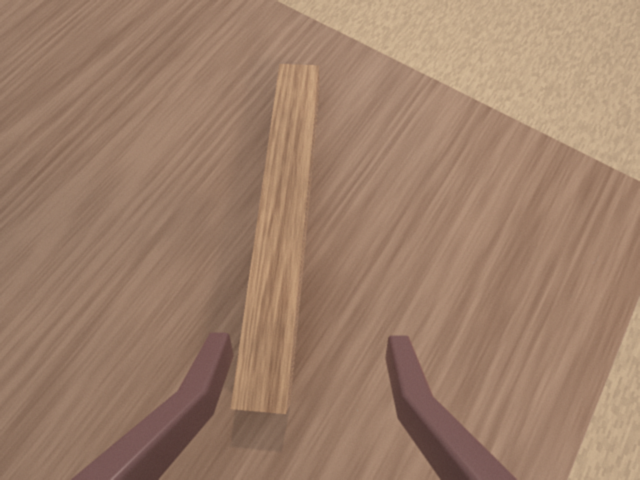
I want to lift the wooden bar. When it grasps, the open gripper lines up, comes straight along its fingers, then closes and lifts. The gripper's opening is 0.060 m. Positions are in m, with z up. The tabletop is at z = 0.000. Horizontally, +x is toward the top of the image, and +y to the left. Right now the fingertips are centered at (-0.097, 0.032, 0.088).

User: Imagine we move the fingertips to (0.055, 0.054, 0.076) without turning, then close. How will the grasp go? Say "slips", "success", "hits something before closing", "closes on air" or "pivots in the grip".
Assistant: closes on air

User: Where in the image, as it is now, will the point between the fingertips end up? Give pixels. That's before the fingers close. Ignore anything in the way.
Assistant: (272, 60)

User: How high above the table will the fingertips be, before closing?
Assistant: 0.076 m

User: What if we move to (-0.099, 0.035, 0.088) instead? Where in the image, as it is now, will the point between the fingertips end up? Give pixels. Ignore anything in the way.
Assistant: (300, 350)

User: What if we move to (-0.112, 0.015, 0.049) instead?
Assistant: (346, 372)

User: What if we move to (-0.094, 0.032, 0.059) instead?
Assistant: (312, 334)

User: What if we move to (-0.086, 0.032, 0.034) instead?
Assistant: (314, 318)
